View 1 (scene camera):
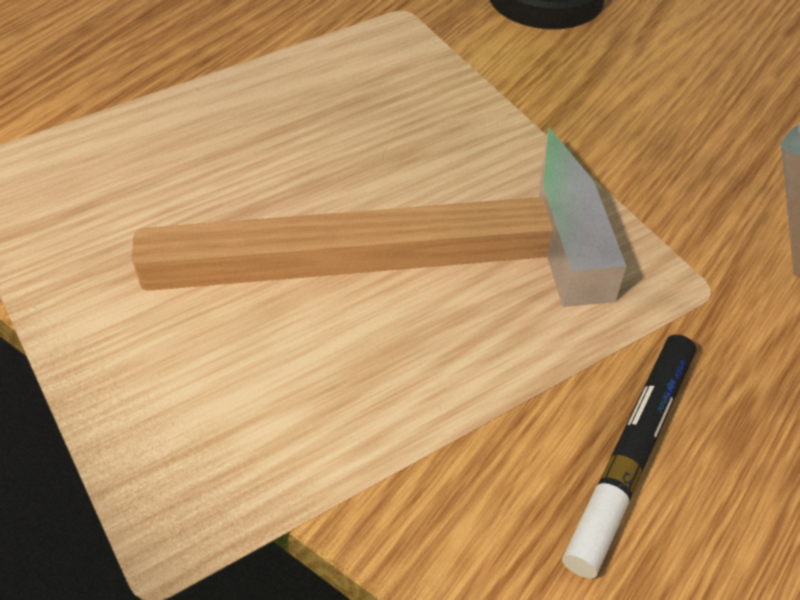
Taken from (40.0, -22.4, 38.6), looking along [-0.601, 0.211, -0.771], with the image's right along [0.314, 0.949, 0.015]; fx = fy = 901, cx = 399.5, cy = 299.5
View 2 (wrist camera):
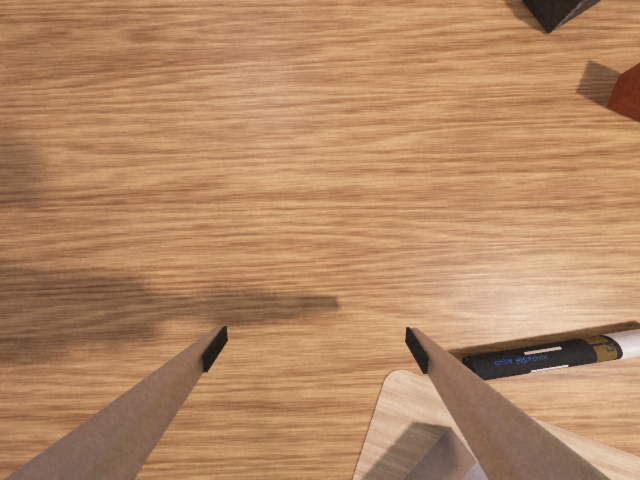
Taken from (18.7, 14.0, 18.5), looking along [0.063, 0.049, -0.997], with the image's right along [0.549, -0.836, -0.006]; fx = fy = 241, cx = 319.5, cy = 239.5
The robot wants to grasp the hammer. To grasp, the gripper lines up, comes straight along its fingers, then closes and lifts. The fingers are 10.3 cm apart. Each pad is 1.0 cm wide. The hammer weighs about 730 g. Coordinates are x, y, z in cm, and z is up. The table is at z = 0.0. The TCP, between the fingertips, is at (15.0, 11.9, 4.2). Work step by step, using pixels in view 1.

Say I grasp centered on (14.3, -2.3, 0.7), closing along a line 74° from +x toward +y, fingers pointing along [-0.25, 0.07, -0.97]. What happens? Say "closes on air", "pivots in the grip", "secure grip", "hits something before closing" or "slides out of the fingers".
Open fingertips: (496, 313) and (684, 309)
Their height above the table: 0.7 cm
Way in: clear.
Between the pads: nothing. They close 0.5 cm to the side of it.
Answer: closes on air
